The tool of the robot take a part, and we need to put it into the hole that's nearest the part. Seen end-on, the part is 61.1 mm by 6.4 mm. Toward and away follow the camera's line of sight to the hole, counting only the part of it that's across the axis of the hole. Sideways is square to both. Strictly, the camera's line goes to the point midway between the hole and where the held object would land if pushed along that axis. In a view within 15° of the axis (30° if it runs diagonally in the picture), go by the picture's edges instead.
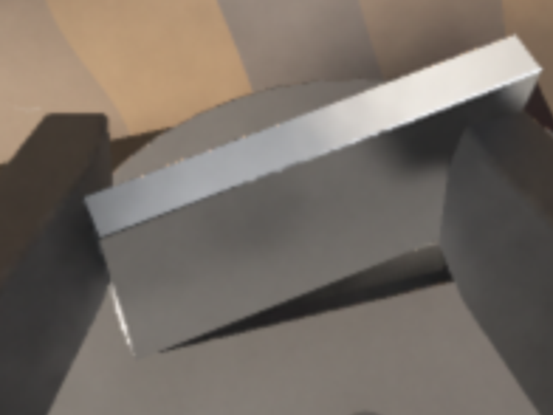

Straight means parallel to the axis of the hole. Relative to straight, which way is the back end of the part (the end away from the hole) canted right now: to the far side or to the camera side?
Far side
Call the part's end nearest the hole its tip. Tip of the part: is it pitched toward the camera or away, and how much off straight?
Toward, 2°
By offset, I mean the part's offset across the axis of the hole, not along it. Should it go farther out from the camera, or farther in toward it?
Farther out from the camera, 4.5 mm.
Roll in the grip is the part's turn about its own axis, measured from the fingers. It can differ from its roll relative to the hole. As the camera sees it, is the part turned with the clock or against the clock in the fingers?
against
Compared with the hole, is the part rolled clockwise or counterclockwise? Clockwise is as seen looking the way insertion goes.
Counterclockwise
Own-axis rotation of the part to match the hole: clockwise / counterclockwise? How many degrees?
8° clockwise
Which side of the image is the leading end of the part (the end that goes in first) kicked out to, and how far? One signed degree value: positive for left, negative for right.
-5°
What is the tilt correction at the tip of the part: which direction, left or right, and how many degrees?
Left, 5°
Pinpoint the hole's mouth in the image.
(318, 291)
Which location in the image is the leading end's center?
(294, 278)
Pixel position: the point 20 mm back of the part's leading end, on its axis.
(302, 225)
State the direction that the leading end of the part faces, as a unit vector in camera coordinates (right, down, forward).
[0.07, 0.45, 0.89]
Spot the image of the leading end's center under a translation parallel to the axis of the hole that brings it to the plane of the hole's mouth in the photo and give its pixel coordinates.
(285, 302)
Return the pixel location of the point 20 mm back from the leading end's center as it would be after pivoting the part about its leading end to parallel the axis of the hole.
(311, 232)
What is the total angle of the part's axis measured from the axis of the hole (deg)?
5
